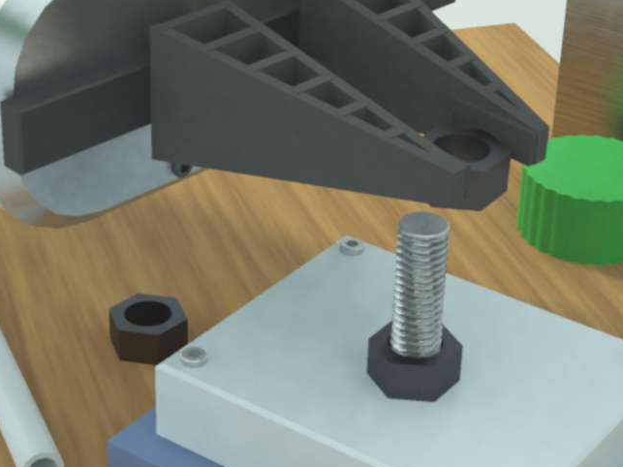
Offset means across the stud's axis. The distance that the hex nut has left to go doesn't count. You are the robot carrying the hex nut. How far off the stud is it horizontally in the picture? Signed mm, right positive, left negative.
+5.7 mm
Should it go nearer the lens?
Yes
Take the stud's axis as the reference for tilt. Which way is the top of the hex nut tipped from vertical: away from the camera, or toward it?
toward
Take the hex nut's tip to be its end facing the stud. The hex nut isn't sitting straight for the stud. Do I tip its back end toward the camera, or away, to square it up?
Away
